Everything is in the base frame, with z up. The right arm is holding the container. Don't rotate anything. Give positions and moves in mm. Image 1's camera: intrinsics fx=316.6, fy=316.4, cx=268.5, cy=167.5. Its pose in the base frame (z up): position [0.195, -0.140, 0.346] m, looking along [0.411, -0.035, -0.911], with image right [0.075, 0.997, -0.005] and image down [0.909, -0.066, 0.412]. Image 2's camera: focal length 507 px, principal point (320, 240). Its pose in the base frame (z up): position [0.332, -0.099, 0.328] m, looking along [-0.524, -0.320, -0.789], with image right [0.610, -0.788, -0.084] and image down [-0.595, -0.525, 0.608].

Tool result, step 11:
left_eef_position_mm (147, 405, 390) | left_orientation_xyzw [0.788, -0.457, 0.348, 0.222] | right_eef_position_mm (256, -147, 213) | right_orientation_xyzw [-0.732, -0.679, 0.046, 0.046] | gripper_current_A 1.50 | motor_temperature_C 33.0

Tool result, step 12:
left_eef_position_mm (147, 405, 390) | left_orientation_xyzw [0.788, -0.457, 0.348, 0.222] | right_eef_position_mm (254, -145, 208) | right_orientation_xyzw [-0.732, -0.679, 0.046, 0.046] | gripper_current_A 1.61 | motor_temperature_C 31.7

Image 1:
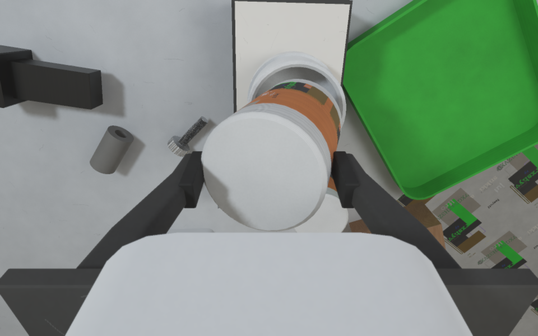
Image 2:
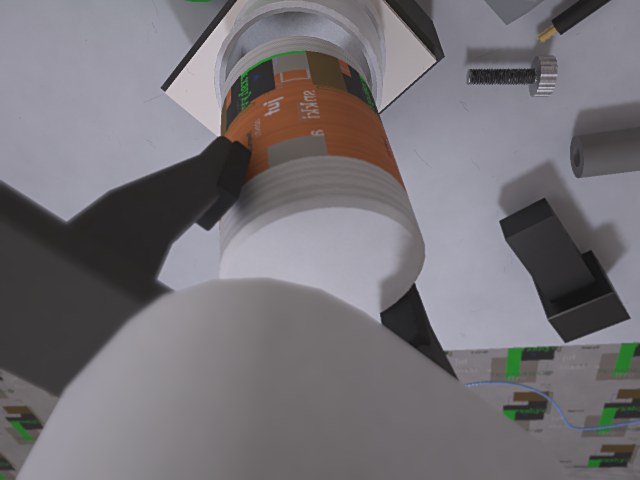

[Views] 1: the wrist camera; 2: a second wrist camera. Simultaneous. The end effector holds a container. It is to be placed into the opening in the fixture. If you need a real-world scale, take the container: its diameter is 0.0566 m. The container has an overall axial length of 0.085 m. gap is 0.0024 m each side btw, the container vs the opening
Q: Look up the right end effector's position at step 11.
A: (256, -147, 213)

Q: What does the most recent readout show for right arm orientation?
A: [-0.732, -0.679, 0.046, 0.046]
